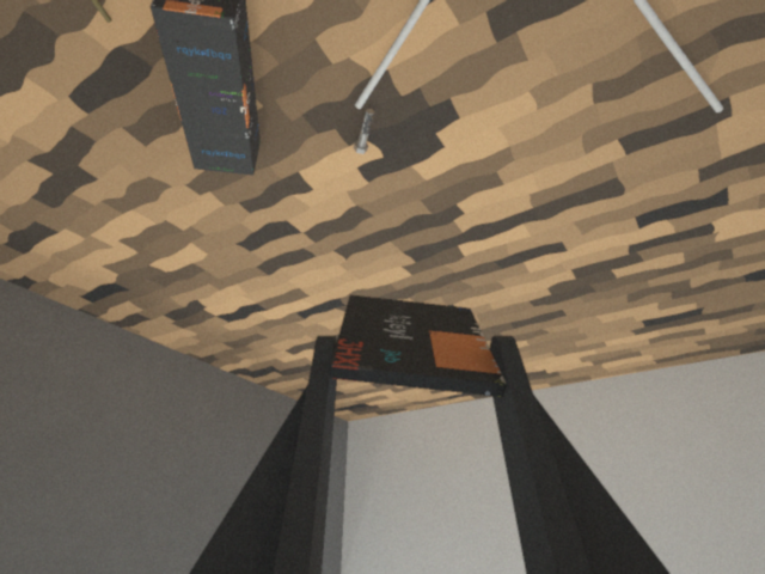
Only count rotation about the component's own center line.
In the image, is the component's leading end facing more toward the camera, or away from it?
away
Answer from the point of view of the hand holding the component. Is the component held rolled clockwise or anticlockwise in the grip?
clockwise
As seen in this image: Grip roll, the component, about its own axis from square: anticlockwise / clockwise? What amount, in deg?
6.3 deg clockwise
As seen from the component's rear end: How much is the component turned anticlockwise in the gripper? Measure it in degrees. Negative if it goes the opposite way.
-6.3
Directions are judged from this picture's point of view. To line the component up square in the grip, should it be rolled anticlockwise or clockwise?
anticlockwise
